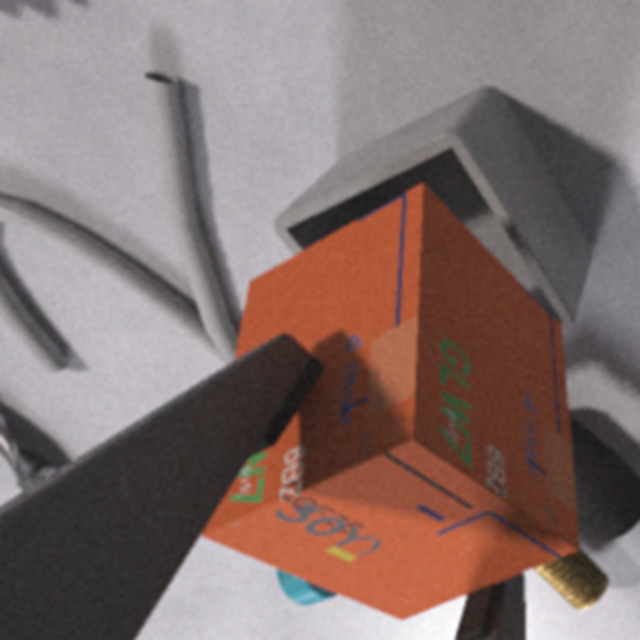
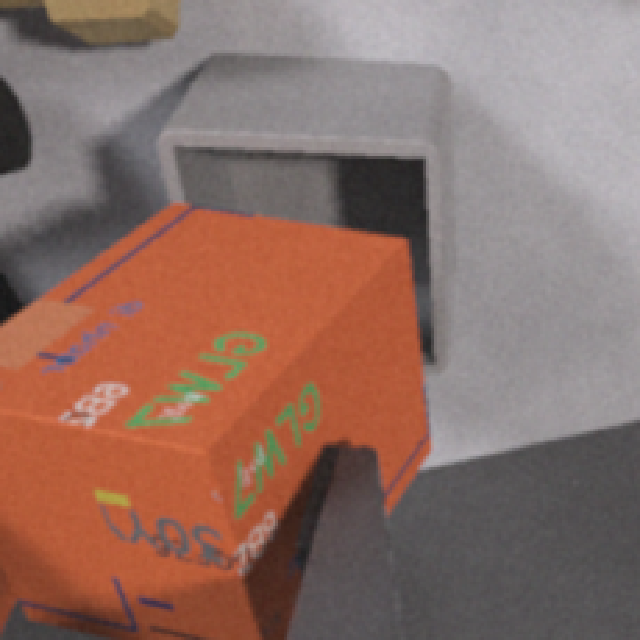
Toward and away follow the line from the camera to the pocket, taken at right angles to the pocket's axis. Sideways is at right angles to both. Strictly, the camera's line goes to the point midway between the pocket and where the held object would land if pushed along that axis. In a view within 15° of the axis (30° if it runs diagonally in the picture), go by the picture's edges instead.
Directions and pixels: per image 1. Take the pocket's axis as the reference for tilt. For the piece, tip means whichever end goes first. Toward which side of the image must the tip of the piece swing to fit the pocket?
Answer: Right
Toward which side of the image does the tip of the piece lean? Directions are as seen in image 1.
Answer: Left
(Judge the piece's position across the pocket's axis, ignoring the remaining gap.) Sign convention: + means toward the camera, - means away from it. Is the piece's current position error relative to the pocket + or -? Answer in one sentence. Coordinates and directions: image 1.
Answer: The error is +.
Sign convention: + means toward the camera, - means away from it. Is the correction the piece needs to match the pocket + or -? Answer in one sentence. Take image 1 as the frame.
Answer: The correction is -.
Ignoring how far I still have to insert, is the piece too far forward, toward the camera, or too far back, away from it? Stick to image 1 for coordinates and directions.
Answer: It's too far forward.
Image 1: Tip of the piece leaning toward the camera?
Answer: Yes
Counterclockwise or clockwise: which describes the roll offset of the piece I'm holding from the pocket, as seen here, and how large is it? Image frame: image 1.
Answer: Counterclockwise, 3°.
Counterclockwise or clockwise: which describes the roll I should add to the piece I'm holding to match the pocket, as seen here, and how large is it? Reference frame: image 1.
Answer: Clockwise, 3°.
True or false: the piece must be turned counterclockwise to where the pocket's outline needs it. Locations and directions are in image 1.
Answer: False
